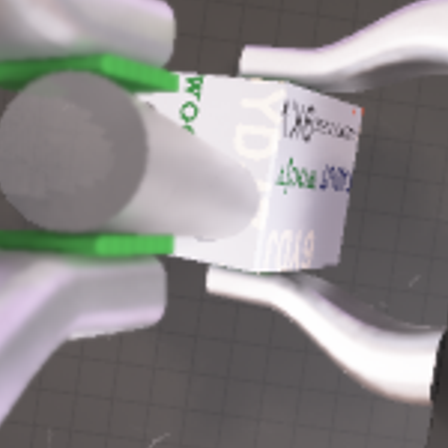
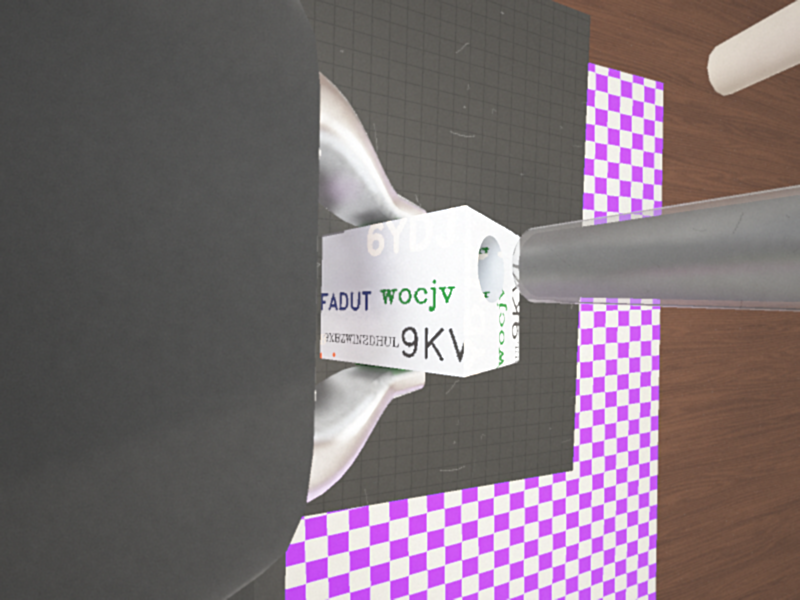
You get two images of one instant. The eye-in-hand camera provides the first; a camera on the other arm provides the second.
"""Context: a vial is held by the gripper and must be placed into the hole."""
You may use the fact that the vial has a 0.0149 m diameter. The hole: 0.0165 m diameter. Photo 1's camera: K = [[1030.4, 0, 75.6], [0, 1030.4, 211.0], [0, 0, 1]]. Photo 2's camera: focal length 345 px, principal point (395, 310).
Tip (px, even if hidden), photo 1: (219, 198)
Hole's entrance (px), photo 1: (207, 199)
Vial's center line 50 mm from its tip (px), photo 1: (168, 182)
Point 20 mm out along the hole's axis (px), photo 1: (159, 196)
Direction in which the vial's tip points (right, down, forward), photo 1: [0.27, 0.03, 0.96]
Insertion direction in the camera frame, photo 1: [0.54, 0.02, 0.84]
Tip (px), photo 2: (532, 265)
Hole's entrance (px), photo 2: (491, 269)
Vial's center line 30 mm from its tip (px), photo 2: (735, 252)
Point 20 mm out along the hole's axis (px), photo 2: (584, 262)
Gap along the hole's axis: 1.19 cm
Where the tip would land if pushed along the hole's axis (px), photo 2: (477, 269)
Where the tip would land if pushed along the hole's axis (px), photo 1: (245, 200)
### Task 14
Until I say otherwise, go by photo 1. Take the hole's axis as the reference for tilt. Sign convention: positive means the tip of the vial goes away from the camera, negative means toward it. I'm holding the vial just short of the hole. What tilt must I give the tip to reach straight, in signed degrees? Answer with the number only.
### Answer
-17
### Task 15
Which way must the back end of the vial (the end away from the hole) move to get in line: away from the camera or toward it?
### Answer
Away from the camera
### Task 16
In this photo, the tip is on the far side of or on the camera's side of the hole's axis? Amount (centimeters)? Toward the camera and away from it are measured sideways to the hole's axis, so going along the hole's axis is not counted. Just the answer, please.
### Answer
Camera's side, 0.81 cm
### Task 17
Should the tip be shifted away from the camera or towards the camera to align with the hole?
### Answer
Away
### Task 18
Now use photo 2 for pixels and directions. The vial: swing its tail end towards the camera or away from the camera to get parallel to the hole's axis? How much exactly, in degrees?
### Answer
Away, 17 degrees
